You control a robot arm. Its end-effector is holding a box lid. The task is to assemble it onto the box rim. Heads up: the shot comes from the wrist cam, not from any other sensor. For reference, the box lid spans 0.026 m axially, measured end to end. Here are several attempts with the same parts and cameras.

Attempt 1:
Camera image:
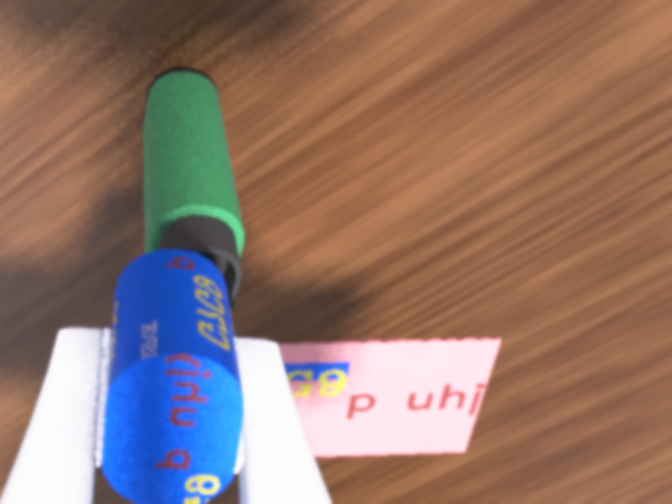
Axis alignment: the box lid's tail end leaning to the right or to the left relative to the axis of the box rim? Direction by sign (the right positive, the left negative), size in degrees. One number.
0

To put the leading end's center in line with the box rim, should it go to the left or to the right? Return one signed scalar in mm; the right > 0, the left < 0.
5.1

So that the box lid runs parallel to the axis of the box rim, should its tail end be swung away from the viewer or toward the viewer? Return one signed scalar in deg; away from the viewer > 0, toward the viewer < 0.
12

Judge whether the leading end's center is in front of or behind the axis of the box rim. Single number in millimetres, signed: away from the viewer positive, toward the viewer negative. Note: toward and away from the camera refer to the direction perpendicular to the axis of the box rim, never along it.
-3.0

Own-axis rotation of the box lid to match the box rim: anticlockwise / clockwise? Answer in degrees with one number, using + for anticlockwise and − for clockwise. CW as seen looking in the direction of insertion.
-3
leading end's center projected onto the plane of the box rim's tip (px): (167, 281)
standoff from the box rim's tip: 7.8 mm

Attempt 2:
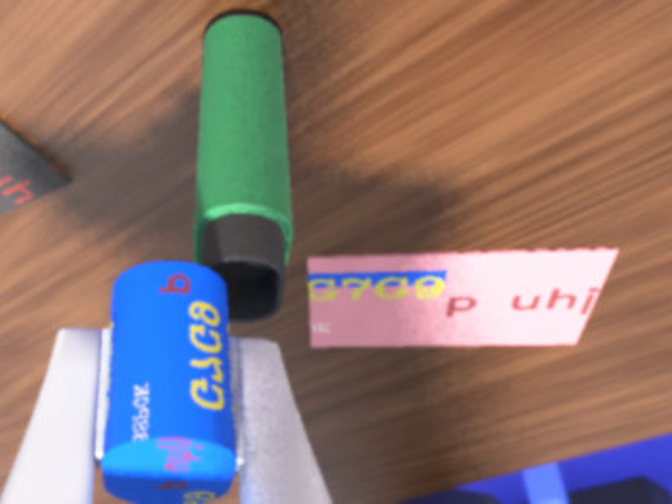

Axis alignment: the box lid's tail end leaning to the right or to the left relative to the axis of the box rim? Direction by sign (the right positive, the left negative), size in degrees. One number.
4

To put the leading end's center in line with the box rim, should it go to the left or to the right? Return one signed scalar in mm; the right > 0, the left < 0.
11.9

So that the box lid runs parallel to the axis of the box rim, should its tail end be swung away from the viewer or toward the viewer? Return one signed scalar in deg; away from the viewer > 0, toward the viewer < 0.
0

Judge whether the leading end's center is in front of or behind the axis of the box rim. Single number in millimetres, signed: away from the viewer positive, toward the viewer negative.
-2.9

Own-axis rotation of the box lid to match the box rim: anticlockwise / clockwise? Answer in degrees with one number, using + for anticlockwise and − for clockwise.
2
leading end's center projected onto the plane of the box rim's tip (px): (170, 278)
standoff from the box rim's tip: 4.7 mm

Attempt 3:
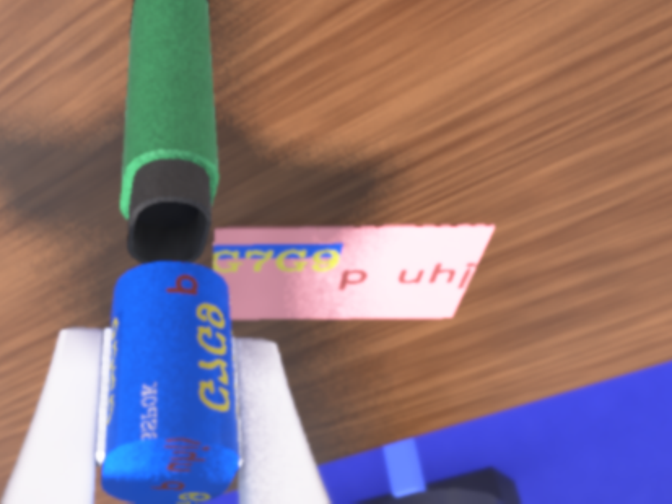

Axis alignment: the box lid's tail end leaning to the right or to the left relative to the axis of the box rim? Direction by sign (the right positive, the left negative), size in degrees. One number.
0

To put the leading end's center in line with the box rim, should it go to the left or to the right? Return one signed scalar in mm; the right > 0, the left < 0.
0.0

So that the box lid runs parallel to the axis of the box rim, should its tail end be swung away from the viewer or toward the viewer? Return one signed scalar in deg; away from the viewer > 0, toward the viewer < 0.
0

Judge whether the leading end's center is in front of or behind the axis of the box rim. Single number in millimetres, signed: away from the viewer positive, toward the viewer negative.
0.0

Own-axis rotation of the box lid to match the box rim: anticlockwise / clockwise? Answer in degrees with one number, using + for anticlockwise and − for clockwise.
0
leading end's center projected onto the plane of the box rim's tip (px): (168, 234)
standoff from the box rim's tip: 13.6 mm

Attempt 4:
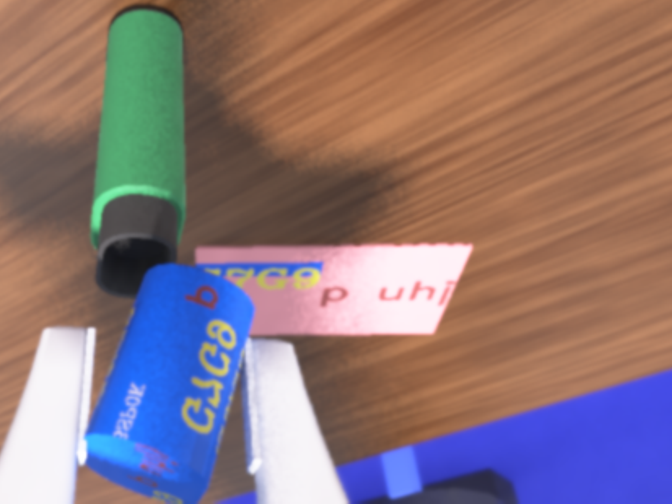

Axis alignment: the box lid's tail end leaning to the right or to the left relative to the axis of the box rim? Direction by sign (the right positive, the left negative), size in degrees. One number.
-18

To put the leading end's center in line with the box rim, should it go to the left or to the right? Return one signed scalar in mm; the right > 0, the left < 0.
-10.2

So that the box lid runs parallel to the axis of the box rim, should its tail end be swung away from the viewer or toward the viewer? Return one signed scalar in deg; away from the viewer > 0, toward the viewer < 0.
-5

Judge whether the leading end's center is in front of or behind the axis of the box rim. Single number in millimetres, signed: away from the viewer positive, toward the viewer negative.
-6.6

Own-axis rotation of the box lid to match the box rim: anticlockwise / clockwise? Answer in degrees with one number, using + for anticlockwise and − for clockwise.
0
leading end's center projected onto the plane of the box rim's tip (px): (194, 246)
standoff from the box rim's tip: 11.2 mm

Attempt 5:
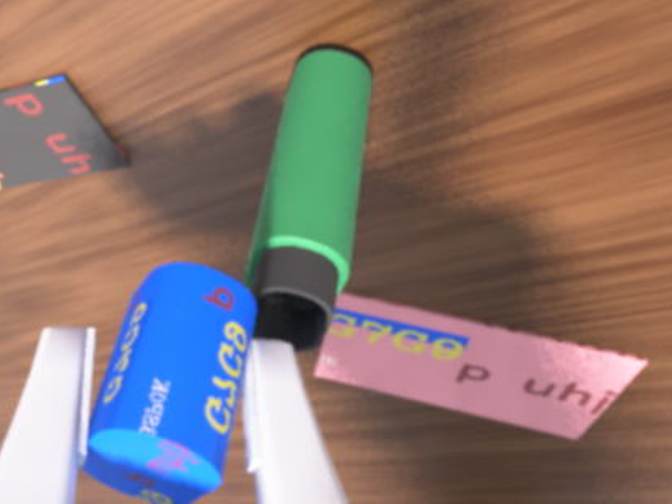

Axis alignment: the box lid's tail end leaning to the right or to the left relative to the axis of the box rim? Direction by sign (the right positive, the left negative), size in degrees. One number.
0

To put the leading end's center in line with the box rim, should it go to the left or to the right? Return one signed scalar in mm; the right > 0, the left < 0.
15.8

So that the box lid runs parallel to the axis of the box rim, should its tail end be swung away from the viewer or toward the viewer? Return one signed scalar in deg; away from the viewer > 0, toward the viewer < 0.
1

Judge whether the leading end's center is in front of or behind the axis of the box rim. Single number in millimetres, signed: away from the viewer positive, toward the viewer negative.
-8.4

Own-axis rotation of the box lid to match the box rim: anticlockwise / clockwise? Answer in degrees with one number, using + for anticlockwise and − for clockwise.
14
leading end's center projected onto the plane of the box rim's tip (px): (201, 271)
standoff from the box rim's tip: 6.6 mm
